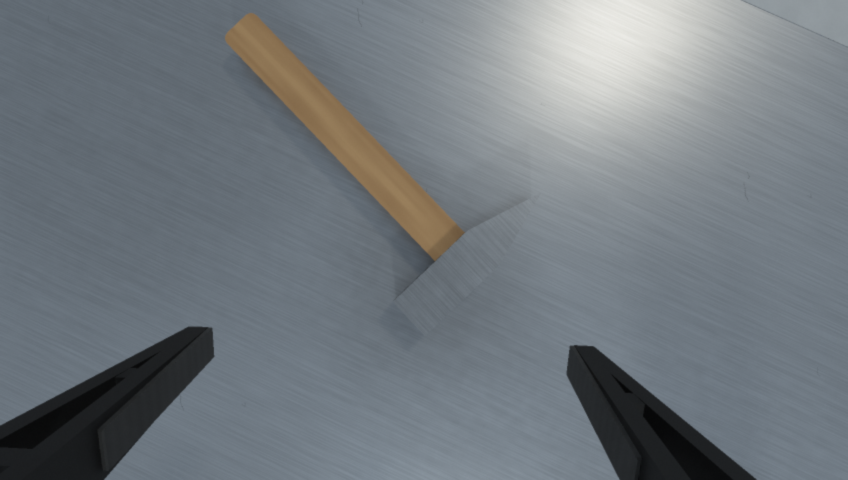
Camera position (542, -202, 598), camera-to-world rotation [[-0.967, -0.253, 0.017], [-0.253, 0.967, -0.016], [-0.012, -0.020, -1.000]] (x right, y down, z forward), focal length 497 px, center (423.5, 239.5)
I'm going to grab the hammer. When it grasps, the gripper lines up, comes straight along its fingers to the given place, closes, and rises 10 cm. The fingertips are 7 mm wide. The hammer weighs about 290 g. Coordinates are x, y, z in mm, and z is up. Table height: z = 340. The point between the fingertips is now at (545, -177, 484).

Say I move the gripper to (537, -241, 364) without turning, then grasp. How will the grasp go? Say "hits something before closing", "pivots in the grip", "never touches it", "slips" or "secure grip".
never touches it

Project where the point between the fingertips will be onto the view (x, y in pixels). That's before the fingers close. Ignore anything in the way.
(462, 171)
